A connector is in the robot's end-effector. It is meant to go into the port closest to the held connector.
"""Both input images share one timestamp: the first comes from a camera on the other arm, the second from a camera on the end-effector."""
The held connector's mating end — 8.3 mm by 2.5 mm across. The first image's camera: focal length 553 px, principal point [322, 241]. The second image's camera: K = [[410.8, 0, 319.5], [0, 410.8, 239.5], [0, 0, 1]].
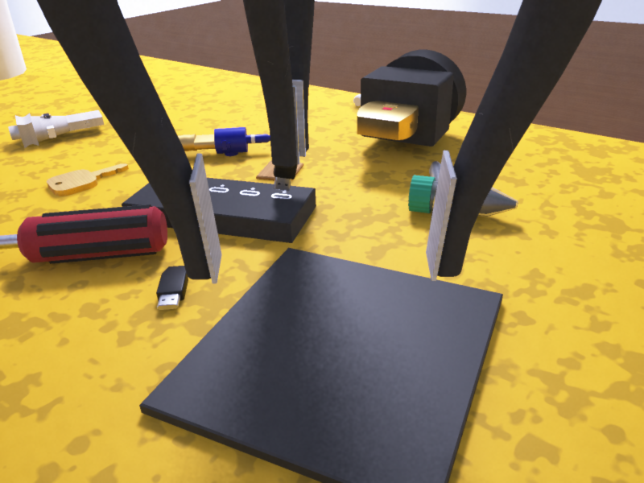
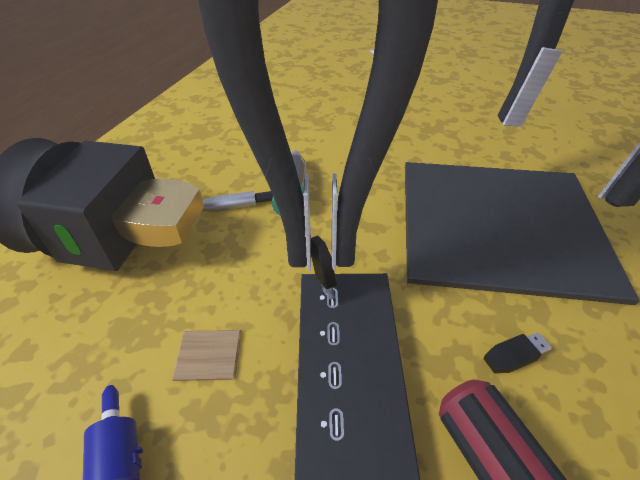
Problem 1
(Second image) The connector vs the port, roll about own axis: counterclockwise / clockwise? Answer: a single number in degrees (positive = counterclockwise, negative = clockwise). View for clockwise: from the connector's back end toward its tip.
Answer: 26
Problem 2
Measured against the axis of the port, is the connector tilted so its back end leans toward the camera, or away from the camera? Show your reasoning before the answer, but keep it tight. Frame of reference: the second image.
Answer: Tip at [328, 294]
20 mm back along its center line: [320, 255]
If it were straight, that would be at [329, 262]
The difference has a component of 7.6 px away from the camera
At about 1.92 px/mm, that's 7.6 / 1.92 = 4.0 mm
Its back end leans asin(4.0 / 20) = 12° that way, so its tip points toward the camera
Answer: Away
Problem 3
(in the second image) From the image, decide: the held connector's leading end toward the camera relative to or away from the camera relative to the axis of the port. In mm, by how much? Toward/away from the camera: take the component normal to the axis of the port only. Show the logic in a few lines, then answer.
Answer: The second image: tip at [328, 294], port at [332, 297]
The first image: tip at [281, 189], port at [281, 196]
Let g be the gap along the axis, d the offset away from the second image's camera, and s the offset to the right in the second image
s ≈ -1.5 mm
In the second image it looks 1.5 mm out along the axis: 0.6 g + 0.8 d + 0.01 s = 1.5
In the first image it looks 3.4 mm out along the axis: 0.9 g - 0.18 d - 0.4 s = 3.4
Solving: g = 3.0 mm, d = -0.4 mm
Answer: 0.4 mm toward
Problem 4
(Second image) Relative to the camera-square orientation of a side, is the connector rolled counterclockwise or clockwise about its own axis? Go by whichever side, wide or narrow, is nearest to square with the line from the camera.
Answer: Counterclockwise
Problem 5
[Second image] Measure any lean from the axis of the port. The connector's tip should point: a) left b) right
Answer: a
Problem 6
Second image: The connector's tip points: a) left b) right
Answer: b
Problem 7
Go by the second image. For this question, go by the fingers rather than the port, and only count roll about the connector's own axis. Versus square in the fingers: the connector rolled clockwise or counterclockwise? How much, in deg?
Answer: 25 degrees counterclockwise
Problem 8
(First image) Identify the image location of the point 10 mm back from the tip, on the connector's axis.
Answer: [284, 170]
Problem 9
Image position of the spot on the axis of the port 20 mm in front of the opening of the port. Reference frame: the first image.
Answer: [278, 159]
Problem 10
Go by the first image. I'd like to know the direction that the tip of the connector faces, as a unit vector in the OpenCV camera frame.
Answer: [-0.21, 0.88, 0.42]
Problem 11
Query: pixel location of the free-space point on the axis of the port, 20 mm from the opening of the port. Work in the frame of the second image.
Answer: [332, 266]
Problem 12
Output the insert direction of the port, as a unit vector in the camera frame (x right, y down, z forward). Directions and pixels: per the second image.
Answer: [0.01, 0.71, 0.71]
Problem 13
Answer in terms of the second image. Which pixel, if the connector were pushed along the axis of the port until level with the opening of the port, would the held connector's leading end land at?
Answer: [328, 298]
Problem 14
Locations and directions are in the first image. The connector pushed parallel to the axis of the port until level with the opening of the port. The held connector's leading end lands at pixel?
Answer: [281, 194]
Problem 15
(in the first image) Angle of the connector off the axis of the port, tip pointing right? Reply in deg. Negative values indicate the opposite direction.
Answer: -14
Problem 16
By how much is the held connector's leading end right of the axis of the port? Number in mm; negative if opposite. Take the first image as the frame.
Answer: 0.2
